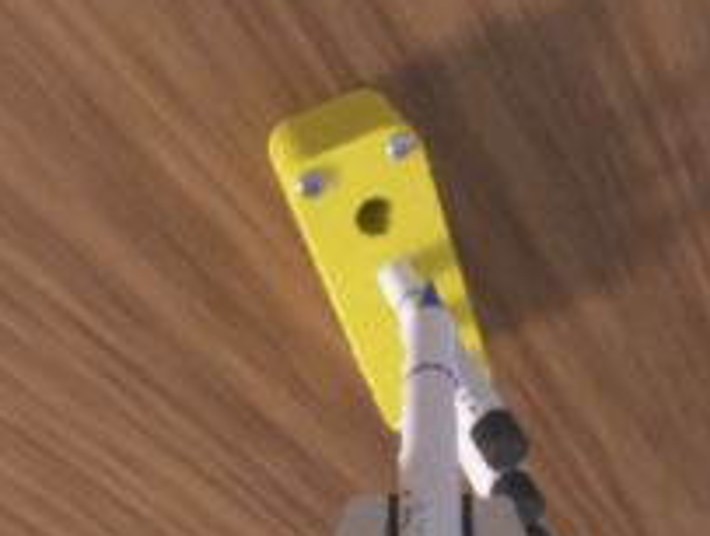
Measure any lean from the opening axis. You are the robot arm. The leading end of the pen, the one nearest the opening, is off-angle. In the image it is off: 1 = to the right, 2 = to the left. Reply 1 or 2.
1

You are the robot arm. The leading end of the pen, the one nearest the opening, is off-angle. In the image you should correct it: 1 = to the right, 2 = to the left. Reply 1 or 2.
2

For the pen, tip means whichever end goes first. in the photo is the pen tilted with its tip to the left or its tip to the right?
right

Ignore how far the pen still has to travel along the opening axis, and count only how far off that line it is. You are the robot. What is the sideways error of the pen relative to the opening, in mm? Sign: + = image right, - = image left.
+3 mm
